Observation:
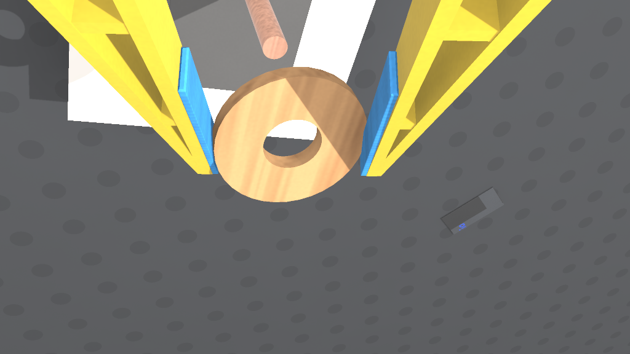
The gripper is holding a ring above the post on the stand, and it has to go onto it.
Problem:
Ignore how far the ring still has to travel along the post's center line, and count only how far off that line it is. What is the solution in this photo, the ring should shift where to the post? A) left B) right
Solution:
B

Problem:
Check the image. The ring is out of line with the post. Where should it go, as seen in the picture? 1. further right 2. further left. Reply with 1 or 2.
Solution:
1

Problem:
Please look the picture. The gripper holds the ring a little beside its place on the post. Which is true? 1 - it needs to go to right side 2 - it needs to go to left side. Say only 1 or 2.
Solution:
1
